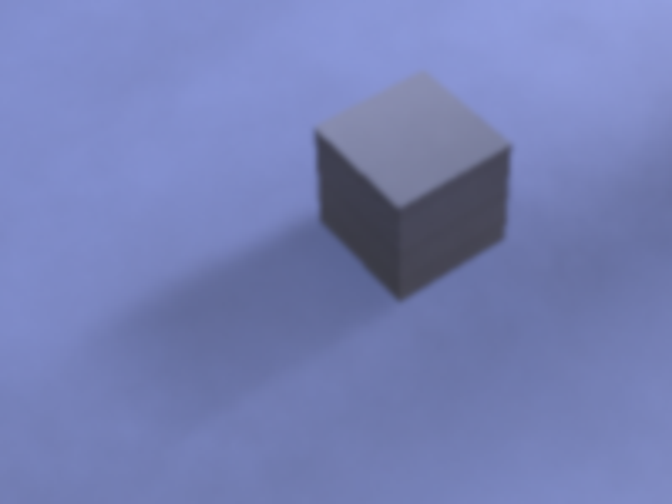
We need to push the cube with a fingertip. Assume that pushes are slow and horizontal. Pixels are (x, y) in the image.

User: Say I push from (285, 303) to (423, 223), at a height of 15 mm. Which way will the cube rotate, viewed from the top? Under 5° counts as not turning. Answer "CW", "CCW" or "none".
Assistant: CCW
